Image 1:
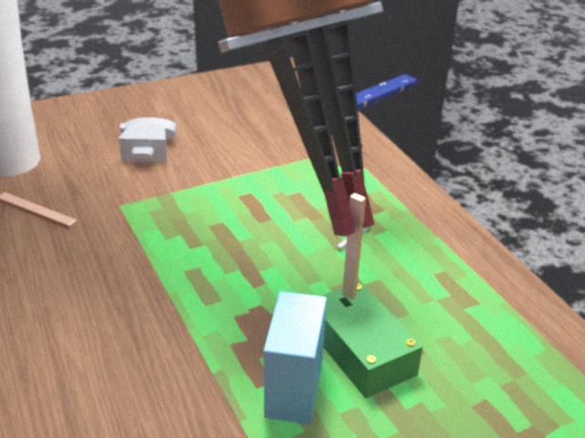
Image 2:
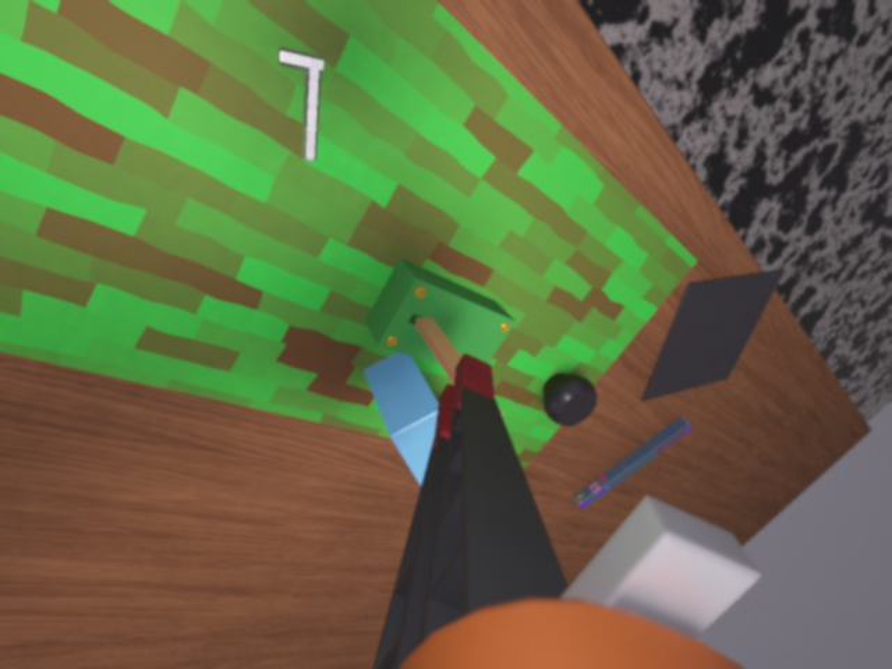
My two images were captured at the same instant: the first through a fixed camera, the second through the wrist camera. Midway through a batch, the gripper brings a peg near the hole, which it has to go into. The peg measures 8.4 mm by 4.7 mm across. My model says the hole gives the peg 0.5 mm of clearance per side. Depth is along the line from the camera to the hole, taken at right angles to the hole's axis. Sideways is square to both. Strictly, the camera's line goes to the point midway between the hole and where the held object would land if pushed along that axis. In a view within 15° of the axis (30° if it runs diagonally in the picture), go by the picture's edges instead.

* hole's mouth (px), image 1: [345, 302]
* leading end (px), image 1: [349, 296]
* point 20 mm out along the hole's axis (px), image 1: [347, 279]
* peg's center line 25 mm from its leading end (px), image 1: [351, 266]
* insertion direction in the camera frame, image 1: [-0.02, 0.81, 0.59]
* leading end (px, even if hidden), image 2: [423, 321]
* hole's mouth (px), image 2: [417, 320]
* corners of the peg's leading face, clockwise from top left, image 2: [416, 318], [430, 317], [429, 324], [416, 324]
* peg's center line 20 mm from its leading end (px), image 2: [437, 341]
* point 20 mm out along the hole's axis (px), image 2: [431, 341]
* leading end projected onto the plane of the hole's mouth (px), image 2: [420, 317]
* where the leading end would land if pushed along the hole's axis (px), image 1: [348, 301]
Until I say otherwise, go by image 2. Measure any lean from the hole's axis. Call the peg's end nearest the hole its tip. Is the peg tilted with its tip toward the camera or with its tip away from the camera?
It's tilted 2° with its tip away from the camera.
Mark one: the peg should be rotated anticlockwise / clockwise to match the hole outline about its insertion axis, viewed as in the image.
clockwise
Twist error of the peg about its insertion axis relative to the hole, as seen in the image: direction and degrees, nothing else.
counterclockwise 23°
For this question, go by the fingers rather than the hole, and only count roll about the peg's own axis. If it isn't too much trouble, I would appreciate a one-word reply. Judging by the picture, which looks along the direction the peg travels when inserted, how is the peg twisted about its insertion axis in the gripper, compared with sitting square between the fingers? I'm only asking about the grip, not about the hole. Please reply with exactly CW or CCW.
CCW
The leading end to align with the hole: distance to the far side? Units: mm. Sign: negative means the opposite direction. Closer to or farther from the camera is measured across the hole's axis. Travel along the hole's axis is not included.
1.0
